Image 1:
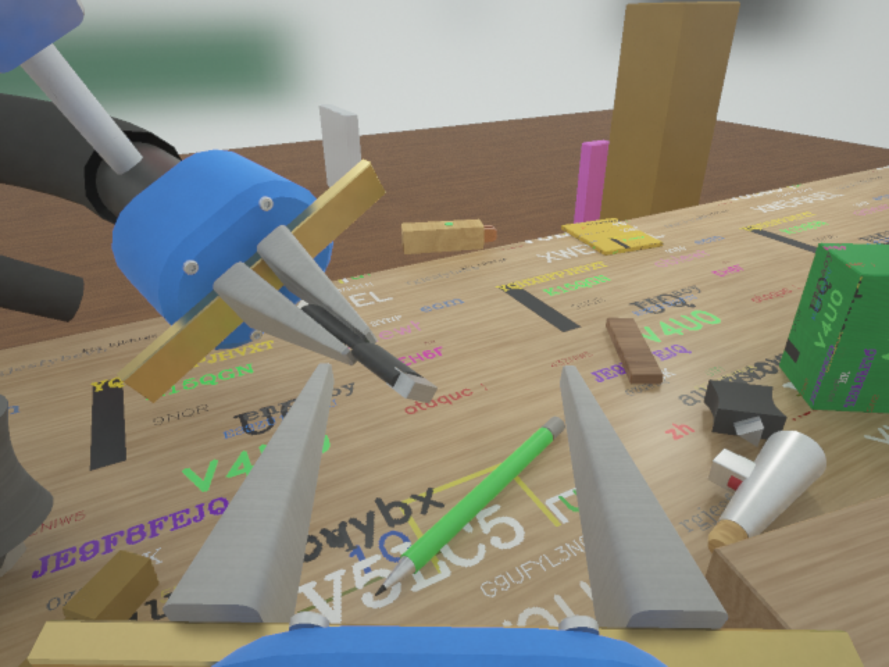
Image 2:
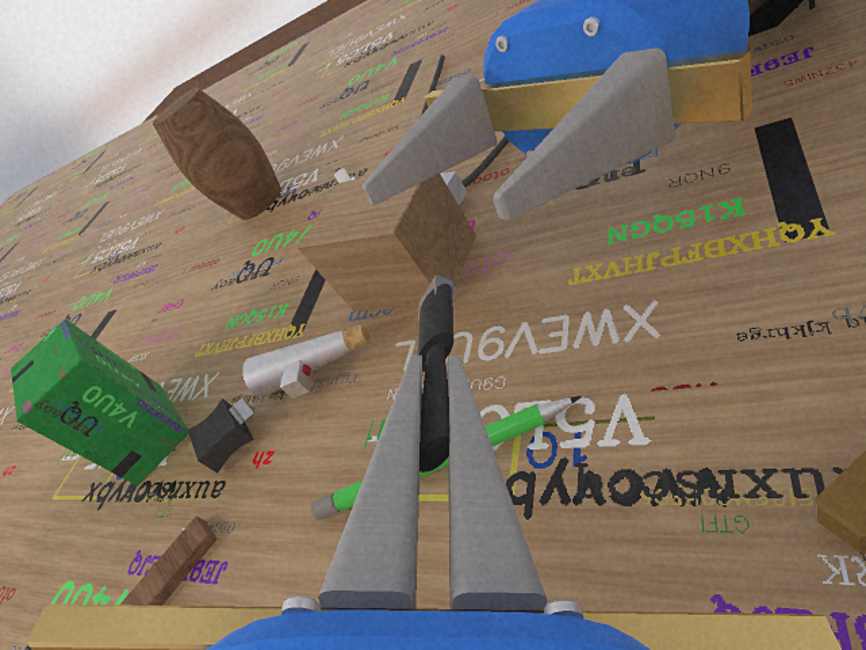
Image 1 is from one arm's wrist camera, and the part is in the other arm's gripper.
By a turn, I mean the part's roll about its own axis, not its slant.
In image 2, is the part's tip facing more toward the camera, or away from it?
away
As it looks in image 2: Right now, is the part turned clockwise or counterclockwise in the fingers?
clockwise
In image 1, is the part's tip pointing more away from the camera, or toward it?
toward
